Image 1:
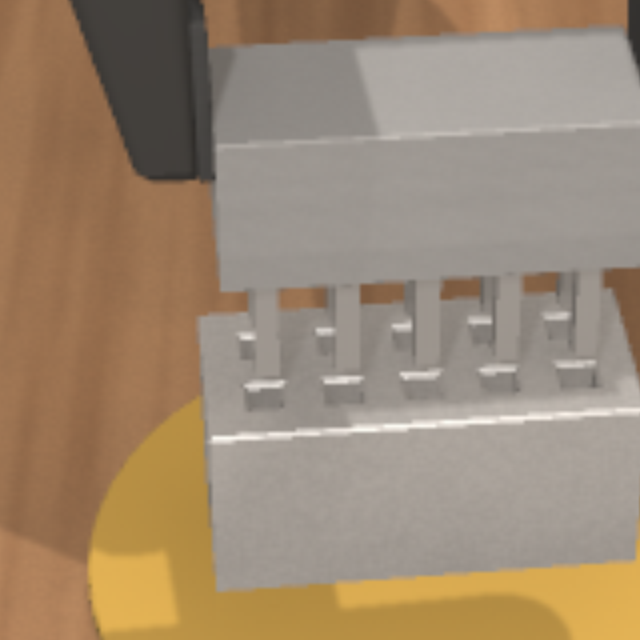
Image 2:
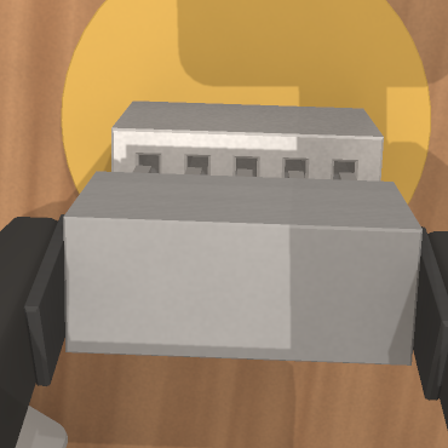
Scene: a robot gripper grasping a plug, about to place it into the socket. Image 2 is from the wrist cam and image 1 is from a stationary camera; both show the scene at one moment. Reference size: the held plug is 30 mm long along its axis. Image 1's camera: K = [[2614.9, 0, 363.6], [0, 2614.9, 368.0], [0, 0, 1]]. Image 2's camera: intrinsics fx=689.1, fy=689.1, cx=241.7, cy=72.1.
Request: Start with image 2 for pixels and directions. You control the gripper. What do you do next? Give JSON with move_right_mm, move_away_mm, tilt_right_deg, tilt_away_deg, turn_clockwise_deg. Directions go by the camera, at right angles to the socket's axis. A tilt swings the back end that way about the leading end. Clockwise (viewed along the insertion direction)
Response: {"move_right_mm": 0.2, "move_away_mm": -0.1, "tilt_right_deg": 0, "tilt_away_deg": 0, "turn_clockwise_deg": 0}
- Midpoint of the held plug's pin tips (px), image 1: (420, 333)
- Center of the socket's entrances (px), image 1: (418, 360)
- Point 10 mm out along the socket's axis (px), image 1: (419, 283)
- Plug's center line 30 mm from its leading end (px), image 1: (426, 86)
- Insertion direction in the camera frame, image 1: [0.00, 0.77, 0.64]
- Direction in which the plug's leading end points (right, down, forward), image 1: [0.00, 0.77, 0.64]
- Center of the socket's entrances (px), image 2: (245, 192)
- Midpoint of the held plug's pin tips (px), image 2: (244, 200)
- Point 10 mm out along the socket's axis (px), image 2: (244, 215)
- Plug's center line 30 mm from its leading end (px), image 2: (240, 291)
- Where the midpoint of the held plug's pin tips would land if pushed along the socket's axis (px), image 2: (244, 192)
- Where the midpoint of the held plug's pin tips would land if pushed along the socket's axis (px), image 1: (420, 359)
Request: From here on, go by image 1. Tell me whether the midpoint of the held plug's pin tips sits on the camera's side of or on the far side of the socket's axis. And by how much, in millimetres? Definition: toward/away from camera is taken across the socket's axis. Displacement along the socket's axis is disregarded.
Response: Far side, 0.1 mm
